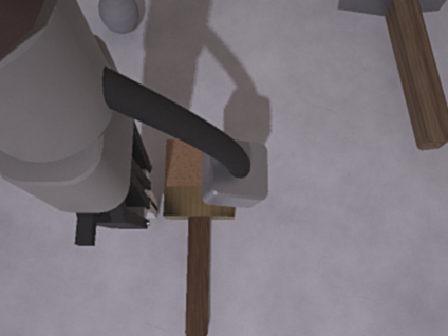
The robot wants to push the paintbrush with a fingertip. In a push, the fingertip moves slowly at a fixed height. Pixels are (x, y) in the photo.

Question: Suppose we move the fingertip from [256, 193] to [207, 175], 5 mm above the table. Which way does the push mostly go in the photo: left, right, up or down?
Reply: left

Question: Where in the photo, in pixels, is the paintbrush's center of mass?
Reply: [199, 211]

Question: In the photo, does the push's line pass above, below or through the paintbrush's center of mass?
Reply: Above it

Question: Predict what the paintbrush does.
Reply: It slides, and turns counterclockwise by about 20° (seen from above).
